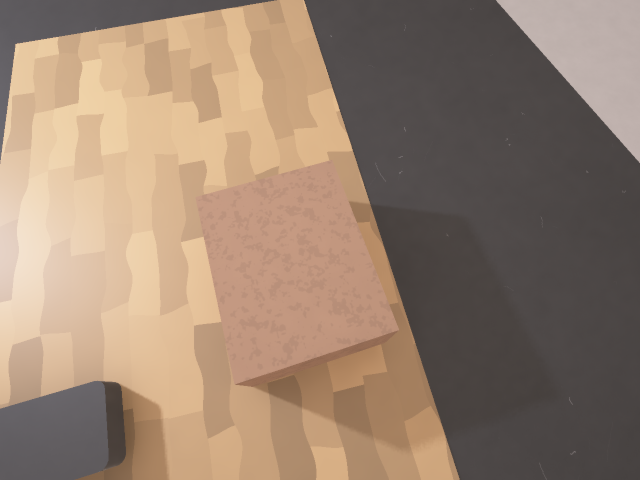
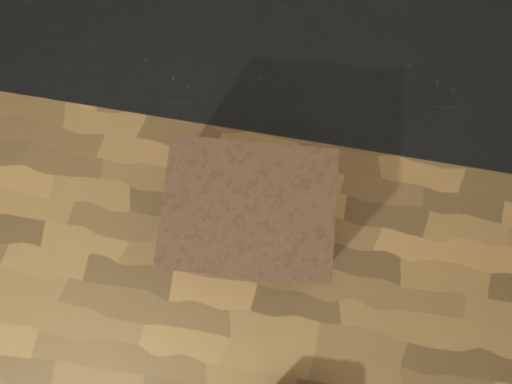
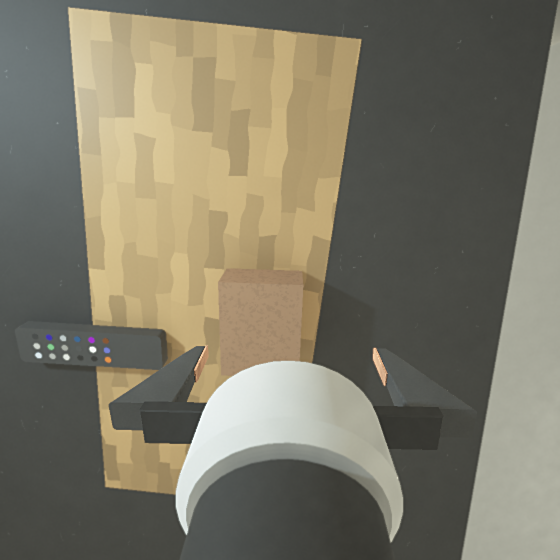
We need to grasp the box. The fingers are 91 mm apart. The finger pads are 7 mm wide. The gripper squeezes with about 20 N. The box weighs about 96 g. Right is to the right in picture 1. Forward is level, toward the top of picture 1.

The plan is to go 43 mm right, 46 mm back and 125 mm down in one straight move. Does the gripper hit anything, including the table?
No.
